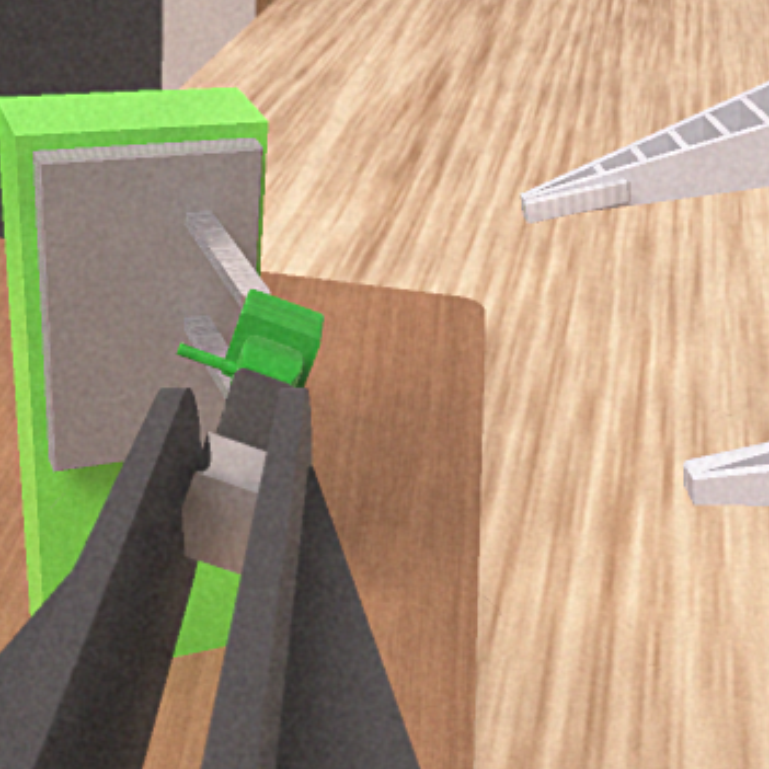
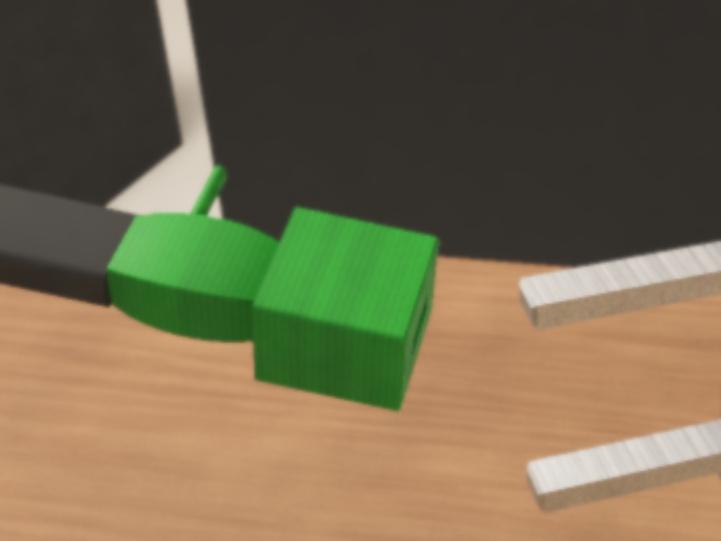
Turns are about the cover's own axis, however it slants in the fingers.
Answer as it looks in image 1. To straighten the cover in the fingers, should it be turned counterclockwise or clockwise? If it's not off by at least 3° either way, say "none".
counterclockwise

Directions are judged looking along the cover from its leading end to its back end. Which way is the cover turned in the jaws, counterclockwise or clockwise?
counterclockwise
